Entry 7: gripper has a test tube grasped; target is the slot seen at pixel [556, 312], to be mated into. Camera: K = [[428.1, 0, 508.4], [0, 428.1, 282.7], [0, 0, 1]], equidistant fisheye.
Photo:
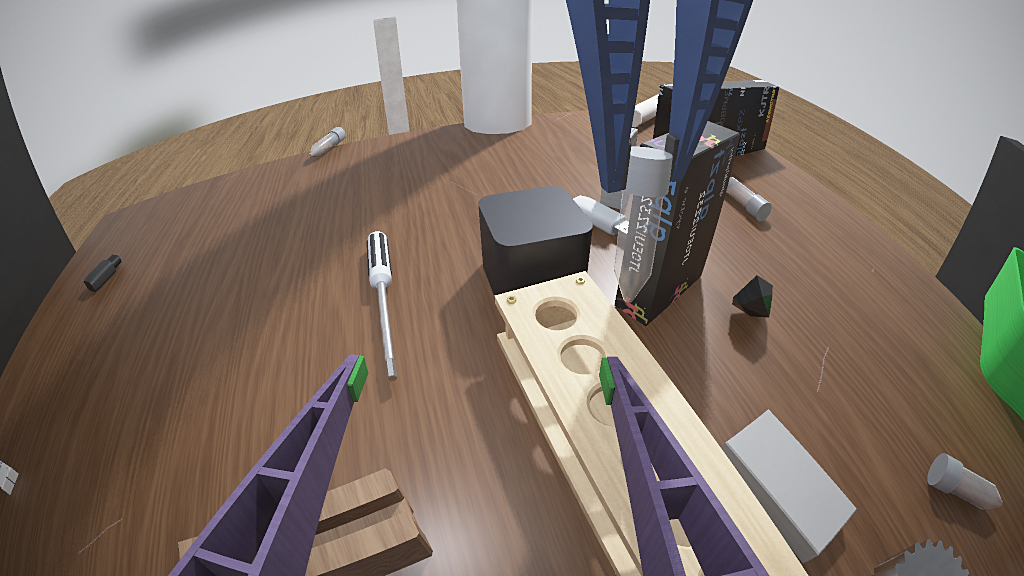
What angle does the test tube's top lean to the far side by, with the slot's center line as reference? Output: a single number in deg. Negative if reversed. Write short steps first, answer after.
If it were straight, the test tube would be seen about 48° from end-on
It's seen about 58° from end-on
Its top leans 58 - 48 = 10° to the far side, so its leading end points to the near side
Final answer: 10

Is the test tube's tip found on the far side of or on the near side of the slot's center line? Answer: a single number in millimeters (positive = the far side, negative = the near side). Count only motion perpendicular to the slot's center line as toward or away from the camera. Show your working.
Leading end at [628, 300], slot at [556, 312]
Gap along the axis ≈ 16.4 mm
Pushed straight in, it lands at [621, 331]
Its miss has a component of 8.8 px to the near side
Scale that way ≈ 1.82 px/mm
Offset = 8.8 / 1.82 = 4.8 mm
Final answer: -4.8

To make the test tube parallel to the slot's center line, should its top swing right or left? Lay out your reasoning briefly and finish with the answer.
Leading end at [628, 300]
50 mm back along its center line: [646, 164]
If it were straight, that would be at [652, 173]
The difference has a component of 4.5 px left
At about 3.27 px/mm, that's 4.5 / 3.27 = 1.4 mm
Its top leans asin(1.4 / 50) = 2° that way, so its leading end points right
Final answer: right
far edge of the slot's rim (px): [559, 298]
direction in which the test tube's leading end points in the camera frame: [0.01, 0.86, 0.52]
